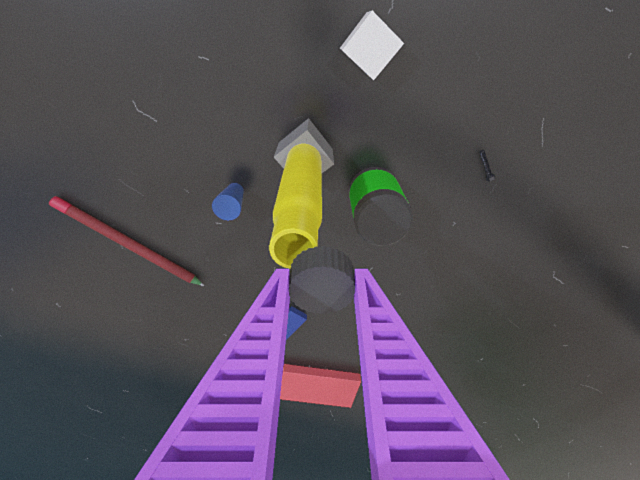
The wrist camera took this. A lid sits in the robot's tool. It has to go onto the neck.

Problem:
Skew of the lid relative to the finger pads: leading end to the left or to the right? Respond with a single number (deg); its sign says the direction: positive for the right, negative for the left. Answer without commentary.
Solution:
0
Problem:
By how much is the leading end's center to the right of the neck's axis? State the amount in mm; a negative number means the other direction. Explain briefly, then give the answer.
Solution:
Leading end at x=322, y=270, neck at x=293, y=250
Gap along the axis ≈ 2.5 mm
Pushed straight on, it lands at x=321, y=267
Its miss has a component of 29.3 px to the right
Scale that way ≈ 2.45 px/mm
Offset = 29.3 / 2.45 = 12.0 mm
Answer: +12.0
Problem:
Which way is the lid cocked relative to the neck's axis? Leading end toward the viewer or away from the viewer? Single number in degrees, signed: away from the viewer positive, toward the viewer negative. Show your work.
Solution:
If it were straight, the lid would be seen about 36° from end-on
It's seen about 43° from end-on
Its rear end leans 43 - 36 = 7° away from the viewer, so its leading end points toward the viewer
Answer: -7
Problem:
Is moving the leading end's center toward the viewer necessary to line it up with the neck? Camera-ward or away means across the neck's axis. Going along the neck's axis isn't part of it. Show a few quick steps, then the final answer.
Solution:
Leading end at x=322, y=270, neck at x=293, y=250
Gap along the axis ≈ 2.5 mm
Pushed straight on, it lands at x=321, y=267
Its miss has a component of 15.7 px away from the viewer
Scale that way ≈ 2.02 px/mm
Offset = 15.7 / 2.02 = 7.8 mm
Answer: yes
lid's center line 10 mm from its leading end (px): x=322, y=288
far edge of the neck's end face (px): x=293, y=269
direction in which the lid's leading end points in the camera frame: [0.00, -0.60, 0.80]
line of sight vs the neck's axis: 33 degrees
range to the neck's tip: 14.1 cm
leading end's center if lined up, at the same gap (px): x=293, y=253
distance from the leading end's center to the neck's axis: 14.2 mm
